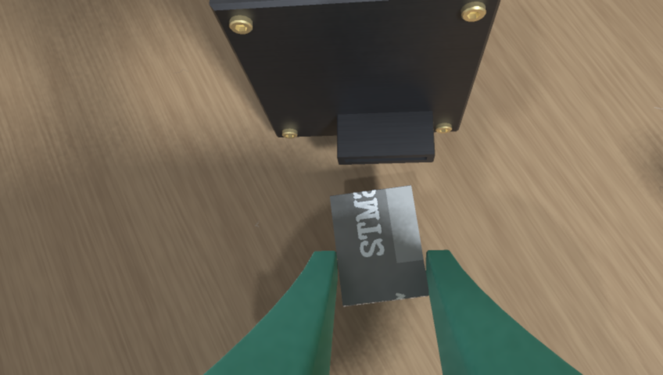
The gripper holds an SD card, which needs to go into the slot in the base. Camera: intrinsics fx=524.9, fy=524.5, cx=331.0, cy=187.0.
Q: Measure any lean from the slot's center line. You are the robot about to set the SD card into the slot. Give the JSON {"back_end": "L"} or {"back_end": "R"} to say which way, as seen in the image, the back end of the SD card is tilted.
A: {"back_end": "R"}
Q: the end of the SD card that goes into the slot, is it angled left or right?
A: left
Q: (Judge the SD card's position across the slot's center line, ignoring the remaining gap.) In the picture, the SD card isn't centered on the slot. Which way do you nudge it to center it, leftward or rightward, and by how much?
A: Rightward, 4.7 mm
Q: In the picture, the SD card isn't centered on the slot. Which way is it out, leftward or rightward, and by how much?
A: Leftward, 4.7 mm
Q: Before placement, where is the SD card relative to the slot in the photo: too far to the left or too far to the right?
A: It's too far to the left.
